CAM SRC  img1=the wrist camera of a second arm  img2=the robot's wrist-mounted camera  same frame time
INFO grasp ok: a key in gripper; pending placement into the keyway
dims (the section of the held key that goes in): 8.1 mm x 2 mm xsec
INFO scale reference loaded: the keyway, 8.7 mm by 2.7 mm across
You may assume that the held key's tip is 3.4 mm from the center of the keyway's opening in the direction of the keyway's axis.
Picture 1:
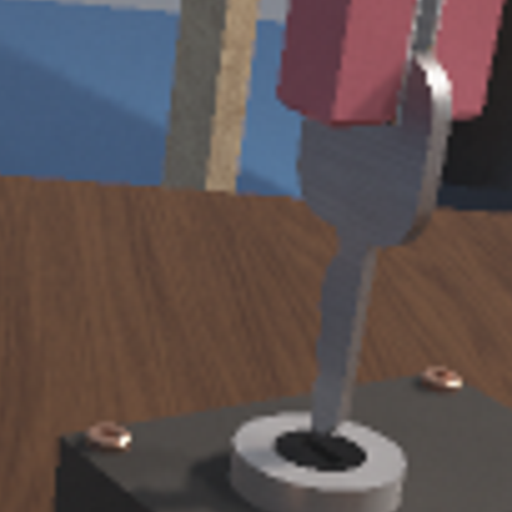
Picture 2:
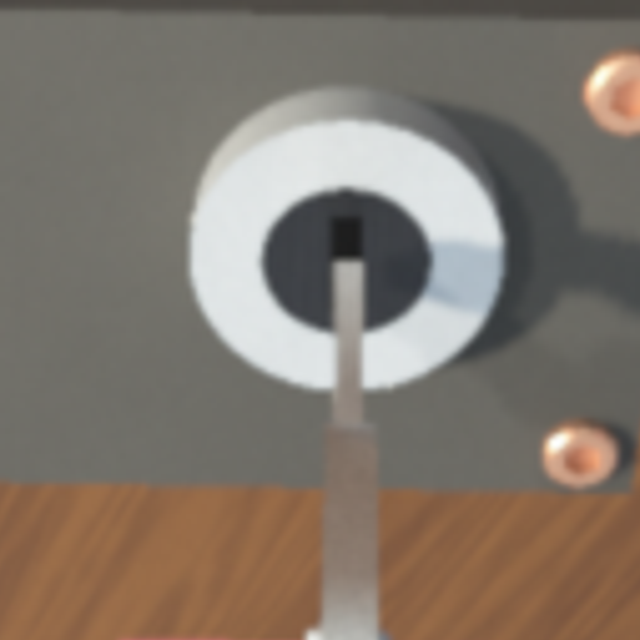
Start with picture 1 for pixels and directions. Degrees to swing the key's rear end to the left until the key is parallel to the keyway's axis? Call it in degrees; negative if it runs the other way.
0
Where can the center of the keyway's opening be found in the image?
(319, 450)
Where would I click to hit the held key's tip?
(322, 429)
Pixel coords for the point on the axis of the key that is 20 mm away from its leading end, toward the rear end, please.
(343, 301)
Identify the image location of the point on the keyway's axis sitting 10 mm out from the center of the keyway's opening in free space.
(330, 388)
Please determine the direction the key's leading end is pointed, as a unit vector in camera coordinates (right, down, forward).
[-0.10, 0.88, 0.46]
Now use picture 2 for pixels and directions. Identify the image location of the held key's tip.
(348, 286)
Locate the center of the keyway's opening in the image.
(346, 263)
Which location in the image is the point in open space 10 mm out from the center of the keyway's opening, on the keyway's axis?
(345, 332)
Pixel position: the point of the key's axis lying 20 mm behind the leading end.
(347, 438)
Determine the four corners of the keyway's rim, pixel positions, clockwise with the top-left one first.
(330, 216), (364, 217), (361, 309), (329, 308)
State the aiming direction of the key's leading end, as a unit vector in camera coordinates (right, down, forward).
[0.01, -0.64, 0.77]
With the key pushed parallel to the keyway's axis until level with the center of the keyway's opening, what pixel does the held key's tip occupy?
(348, 264)
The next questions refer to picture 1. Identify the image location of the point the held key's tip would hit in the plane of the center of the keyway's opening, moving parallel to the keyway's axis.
(318, 450)
